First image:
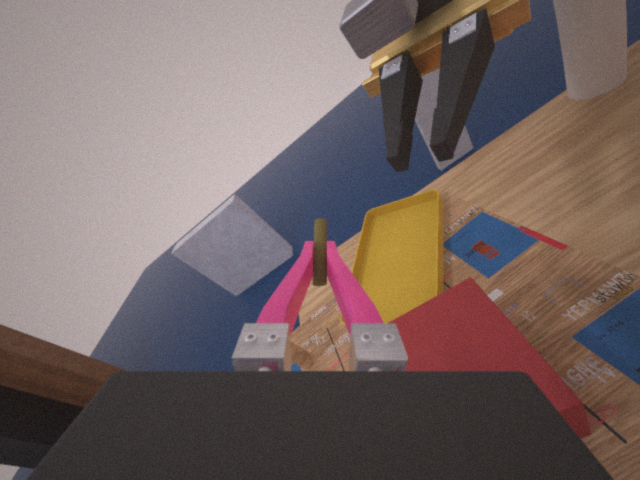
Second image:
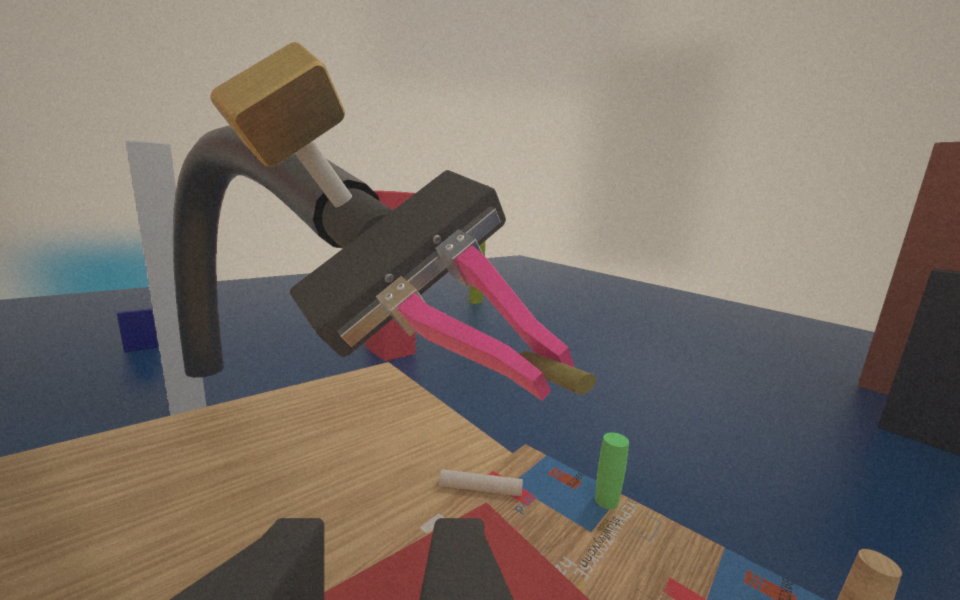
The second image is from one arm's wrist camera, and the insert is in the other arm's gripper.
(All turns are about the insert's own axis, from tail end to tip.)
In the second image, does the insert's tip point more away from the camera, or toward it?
toward
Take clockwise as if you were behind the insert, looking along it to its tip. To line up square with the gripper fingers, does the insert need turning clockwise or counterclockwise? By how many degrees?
clockwise, 8°
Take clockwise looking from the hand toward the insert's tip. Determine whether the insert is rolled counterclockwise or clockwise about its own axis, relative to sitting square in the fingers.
counterclockwise
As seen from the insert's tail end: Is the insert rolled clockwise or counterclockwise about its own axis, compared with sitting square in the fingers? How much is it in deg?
counterclockwise, 8°
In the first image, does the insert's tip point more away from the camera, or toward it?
away
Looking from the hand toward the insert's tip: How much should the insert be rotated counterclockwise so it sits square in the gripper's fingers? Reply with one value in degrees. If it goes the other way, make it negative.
-8
